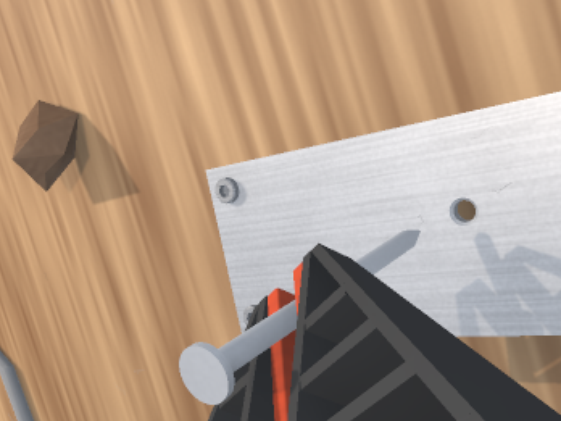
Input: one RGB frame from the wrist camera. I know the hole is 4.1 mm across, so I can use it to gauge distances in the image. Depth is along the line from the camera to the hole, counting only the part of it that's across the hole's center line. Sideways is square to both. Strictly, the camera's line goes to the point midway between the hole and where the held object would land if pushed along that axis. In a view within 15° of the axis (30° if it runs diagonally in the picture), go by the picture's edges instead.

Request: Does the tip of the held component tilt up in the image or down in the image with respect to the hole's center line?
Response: up

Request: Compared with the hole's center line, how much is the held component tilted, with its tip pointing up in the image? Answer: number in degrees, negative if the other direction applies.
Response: 3

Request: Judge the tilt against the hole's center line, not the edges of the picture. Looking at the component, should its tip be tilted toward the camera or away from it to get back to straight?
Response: away

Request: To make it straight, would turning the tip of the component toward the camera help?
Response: No
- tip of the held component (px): (419, 231)
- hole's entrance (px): (463, 211)
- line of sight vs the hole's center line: 22°
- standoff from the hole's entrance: 20.2 mm
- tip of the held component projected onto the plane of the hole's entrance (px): (462, 208)
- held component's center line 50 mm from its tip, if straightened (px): (229, 331)
